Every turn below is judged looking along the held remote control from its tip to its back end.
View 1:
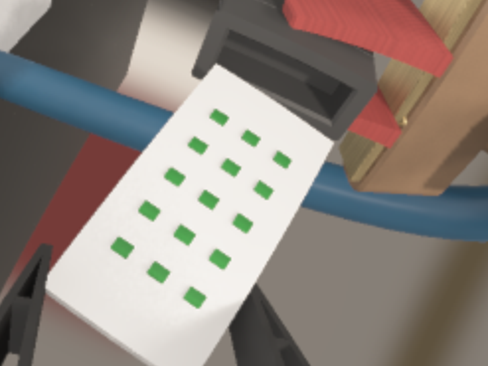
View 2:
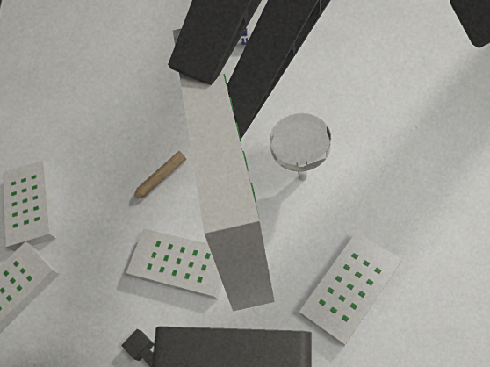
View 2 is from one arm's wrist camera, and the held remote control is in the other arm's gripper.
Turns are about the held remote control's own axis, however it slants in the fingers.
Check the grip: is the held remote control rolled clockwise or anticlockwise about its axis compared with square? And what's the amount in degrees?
Clockwise, 7°
